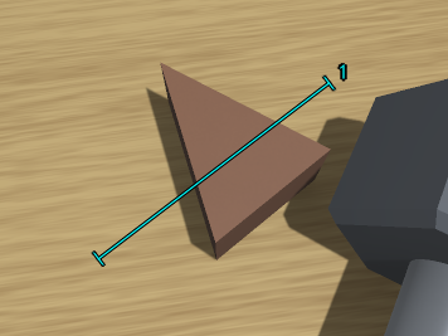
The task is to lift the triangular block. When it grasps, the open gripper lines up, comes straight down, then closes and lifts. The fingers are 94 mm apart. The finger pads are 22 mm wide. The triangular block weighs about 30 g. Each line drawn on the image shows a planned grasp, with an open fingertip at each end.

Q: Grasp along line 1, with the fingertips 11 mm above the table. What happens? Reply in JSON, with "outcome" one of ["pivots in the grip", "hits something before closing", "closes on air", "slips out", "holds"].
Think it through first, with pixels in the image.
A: Open fingertips: (98, 258) and (329, 83)
Way in: clear.
The fingers overlap it by 18 mm from their tips.
Width at the pads: 34 mm
Once gripped, the pads press on it about 20° from head-on.
Weight: about 30 g
Center of mass: (233, 163), 2 mm horizontally from the middle of where it's gripped
The pads can hold that.
Answer: {"outcome": "holds"}
